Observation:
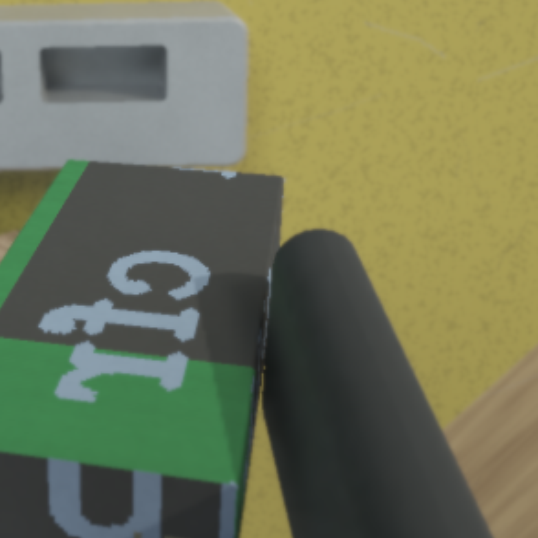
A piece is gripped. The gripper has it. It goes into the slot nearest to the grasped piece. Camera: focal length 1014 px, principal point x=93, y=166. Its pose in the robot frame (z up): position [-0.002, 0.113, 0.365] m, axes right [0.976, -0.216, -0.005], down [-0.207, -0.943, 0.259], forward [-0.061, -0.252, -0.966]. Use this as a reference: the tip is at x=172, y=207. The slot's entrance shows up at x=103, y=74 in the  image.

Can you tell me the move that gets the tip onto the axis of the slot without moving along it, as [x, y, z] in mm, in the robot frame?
[-7.2, 0.0, 0.0]
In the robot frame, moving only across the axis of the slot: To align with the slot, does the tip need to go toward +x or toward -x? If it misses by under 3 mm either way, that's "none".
-x
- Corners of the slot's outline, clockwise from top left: x=38, y=47, x=167, y=44, x=167, y=101, x=40, y=103
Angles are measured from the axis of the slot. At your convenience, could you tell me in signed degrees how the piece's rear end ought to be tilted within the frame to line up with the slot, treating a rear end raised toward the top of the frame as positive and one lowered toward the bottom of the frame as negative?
+8°
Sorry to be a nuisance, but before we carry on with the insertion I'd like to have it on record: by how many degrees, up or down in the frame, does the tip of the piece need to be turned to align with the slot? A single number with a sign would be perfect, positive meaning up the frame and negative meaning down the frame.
-8°
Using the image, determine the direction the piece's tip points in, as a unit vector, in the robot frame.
[0.25, 0.09, -0.96]
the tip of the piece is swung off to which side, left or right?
right
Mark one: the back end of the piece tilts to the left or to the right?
left
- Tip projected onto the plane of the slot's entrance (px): x=139, y=66
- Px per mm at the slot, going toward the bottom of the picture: 5.0
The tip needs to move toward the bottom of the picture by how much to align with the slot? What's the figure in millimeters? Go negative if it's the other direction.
2
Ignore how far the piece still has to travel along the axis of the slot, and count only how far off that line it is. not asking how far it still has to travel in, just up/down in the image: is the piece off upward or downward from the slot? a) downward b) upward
b
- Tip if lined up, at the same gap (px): x=107, y=220
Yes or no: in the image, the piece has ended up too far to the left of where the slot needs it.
No
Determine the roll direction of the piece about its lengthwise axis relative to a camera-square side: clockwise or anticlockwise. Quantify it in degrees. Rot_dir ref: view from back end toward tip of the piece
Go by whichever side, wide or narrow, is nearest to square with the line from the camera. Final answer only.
18° anticlockwise
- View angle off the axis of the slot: 10°
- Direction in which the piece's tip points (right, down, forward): [0.23, -0.38, 0.89]
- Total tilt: 15°
